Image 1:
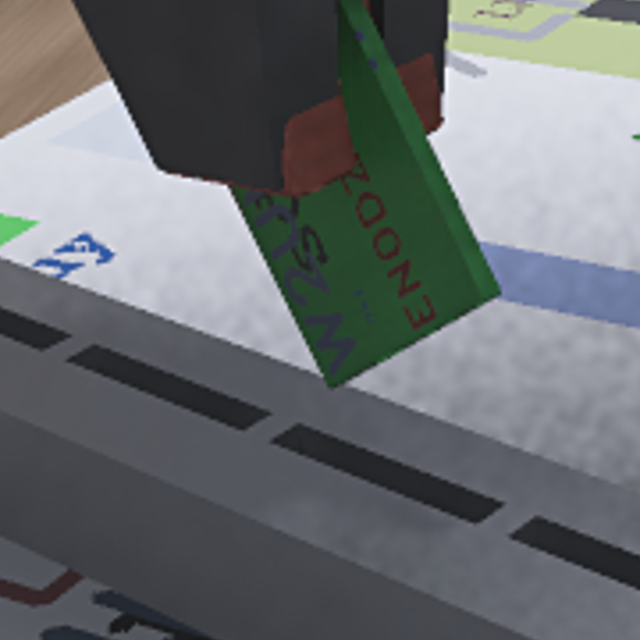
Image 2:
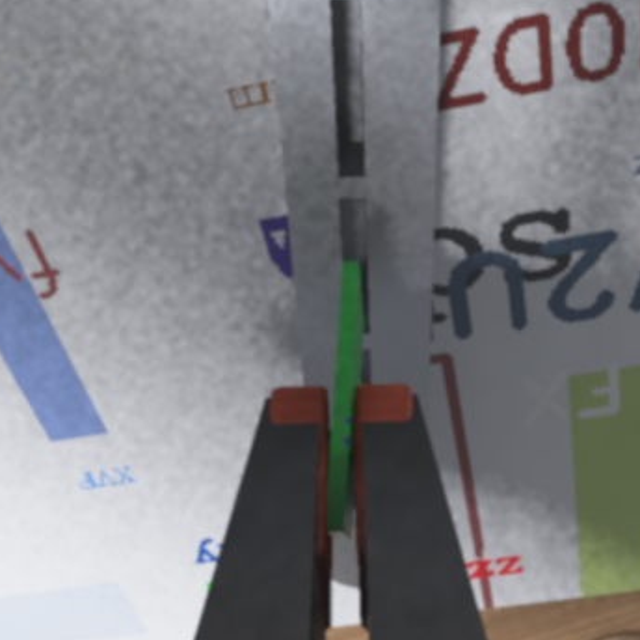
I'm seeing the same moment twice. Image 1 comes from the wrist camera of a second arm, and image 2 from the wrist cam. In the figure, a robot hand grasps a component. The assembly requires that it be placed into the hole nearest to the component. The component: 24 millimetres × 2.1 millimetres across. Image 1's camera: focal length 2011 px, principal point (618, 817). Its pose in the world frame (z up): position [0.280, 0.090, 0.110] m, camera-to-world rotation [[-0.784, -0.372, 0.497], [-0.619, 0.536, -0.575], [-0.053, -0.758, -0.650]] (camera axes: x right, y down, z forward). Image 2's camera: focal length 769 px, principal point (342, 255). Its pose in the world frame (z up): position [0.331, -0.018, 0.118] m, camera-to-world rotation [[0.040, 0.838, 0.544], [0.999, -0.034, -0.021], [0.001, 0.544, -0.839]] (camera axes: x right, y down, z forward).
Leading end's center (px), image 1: (412, 345)
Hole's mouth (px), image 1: (383, 471)
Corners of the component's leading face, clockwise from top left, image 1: (329, 390), (485, 302), (503, 294), (346, 383)
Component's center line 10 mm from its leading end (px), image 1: (357, 234)
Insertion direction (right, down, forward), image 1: [0.05, 0.76, 0.65]
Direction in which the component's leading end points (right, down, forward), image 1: [0.43, 0.88, 0.20]
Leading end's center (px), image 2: (354, 293)
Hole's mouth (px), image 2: (355, 269)
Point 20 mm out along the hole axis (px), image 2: (357, 351)
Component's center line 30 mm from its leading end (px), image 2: (341, 519)
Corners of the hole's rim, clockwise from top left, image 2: (338, 198), (366, 197), (370, 333), (345, 334)
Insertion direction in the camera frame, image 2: [0.00, -0.54, 0.84]
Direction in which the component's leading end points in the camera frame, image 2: [0.06, -0.92, 0.38]
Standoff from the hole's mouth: 14.1 mm
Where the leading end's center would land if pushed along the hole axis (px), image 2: (352, 239)
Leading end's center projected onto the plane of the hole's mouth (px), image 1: (430, 488)

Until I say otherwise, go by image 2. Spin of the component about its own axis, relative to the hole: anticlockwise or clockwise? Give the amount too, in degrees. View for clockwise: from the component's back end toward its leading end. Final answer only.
0°

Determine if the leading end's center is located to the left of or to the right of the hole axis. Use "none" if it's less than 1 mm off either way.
none

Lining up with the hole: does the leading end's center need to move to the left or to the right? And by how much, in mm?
Right, 0.3 mm

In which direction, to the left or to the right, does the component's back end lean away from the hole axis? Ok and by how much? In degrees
Left, 5°

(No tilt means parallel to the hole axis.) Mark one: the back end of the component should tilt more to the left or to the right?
right

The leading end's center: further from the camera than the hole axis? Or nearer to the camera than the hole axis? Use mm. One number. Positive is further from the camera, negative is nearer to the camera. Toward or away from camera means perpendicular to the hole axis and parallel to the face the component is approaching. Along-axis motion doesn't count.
-5.6

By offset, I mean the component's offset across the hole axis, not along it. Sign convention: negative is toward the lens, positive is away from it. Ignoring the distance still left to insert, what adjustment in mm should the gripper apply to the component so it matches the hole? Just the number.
5.6

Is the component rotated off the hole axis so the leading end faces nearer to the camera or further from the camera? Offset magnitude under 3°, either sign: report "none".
Nearer
